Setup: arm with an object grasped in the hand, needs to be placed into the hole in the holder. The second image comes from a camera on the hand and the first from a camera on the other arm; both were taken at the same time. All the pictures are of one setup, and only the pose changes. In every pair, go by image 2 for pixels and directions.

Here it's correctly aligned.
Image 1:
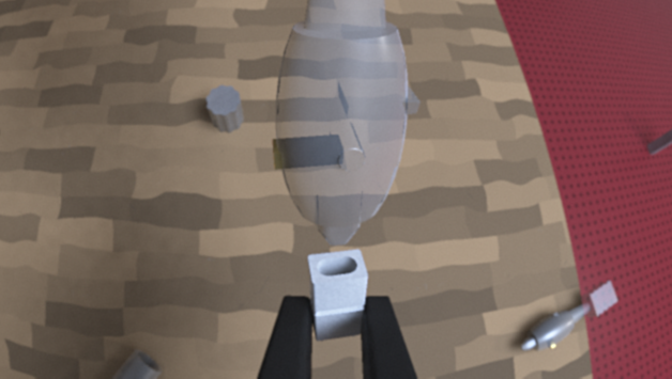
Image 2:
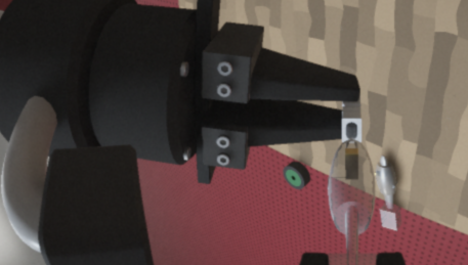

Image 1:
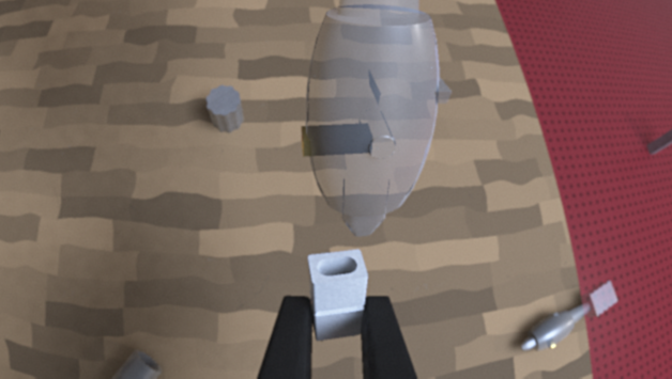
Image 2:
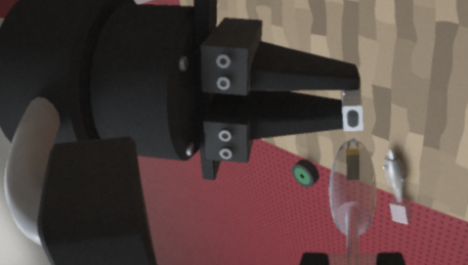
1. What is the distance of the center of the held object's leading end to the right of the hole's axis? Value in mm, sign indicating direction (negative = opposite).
0.0

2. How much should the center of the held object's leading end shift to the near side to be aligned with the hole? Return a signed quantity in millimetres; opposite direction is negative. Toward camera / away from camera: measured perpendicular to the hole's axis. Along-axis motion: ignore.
4.2

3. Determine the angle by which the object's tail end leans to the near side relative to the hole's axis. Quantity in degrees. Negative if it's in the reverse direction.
0
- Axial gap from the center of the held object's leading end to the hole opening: 8.7 mm

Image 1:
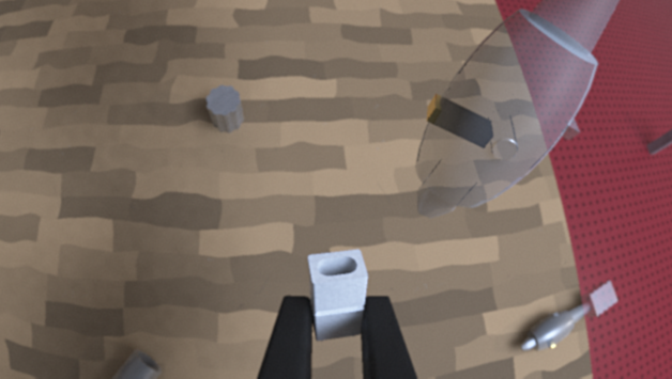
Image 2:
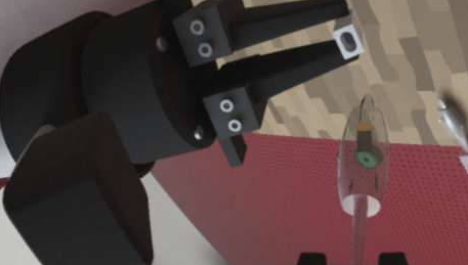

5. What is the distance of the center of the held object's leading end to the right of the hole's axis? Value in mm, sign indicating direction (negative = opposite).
5.6

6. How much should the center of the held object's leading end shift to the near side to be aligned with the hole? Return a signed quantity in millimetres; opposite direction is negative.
14.4

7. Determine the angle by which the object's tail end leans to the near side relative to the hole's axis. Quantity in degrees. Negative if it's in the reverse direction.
-20
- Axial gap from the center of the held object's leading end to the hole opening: 11.4 mm
